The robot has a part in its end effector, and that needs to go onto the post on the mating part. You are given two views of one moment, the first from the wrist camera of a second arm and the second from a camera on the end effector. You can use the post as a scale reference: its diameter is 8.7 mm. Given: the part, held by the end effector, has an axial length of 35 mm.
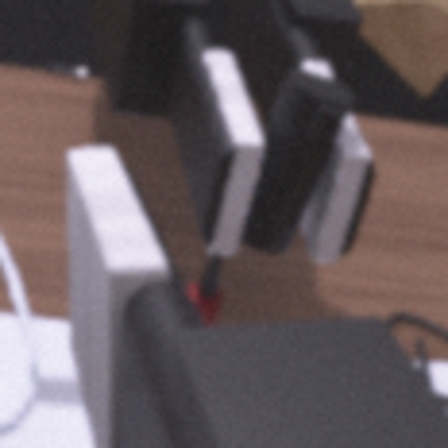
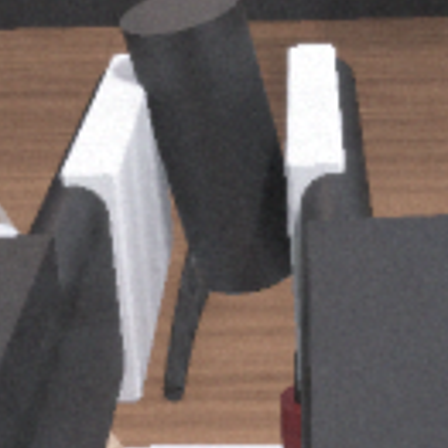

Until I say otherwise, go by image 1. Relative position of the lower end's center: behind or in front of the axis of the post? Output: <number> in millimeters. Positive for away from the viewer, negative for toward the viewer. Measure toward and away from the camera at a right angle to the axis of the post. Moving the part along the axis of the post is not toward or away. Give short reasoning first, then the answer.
Image 1: lower end at (256, 236), post at (217, 251)
Image 2: lower end at (252, 262), post at (306, 319)
Let g be the gap along the axis, d the offset away from image 1's camera, and s the offset to the right in image 1
s ≈ 7.0 mm
In image 1 it looks 5.1 mm out along the axis: 0.83 g + 0.56 d - 0.01 s = 5.1
In image 2 it looks 7.4 mm out along the axis: 0.88 g - 0.45 d + 0.17 s = 7.4
Solving: g = 6.7 mm, d = -0.7 mm
Answer: -0.7

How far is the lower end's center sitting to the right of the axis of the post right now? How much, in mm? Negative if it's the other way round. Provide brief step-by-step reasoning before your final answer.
Lower end at (256, 236), post at (217, 251)
Gap along the axis ≈ 6.7 mm
Pushed straight on, it lands at (249, 262)
Its miss has a component of 33.3 px to the right
Scale that way ≈ 4.79 px/mm
Offset = 33.3 / 4.79 = 7.0 mm
Answer: 7.0

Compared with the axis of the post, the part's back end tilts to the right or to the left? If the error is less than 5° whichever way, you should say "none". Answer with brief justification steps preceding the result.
Lower end at (256, 236)
30 mm back along its center line: (312, 108)
If it were straight, that would be at (291, 111)
The difference has a component of 19.7 px to the right
At about 5.1 px/mm, that's 19.7 / 5.1 = 3.9 mm
Its back end leans asin(3.9 / 30) = 7° that way, so its lower end points to the left
Answer: right

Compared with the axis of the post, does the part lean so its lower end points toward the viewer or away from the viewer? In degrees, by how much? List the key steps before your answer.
If it were straight, the part would be seen about 57° from end-on
It's seen about 66° from end-on
Its back end leans 66 - 57 = 9° away from the viewer, so its lower end points toward the viewer
Answer: 9° toward
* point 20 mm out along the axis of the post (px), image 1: (239, 171)
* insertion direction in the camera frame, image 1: [-0.10, 0.83, 0.54]
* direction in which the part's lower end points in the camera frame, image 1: [-0.27, 0.86, 0.44]
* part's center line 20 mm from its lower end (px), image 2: (212, 122)
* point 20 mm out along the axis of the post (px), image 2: (297, 170)
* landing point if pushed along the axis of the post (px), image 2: (256, 310)
